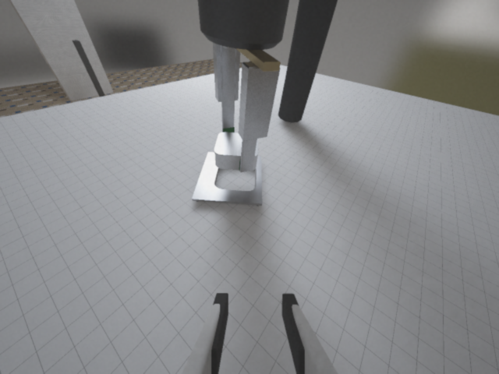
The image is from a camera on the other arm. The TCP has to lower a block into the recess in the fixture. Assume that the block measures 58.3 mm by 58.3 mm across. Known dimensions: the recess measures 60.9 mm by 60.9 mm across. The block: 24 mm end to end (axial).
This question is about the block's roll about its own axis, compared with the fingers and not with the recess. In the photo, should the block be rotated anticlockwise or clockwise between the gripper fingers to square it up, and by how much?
It should be rotated 24.3° anticlockwise between the fingers.
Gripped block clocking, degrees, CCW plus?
-24.3°
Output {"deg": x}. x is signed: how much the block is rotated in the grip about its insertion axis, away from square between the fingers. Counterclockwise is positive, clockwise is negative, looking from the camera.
{"deg": -24.3}
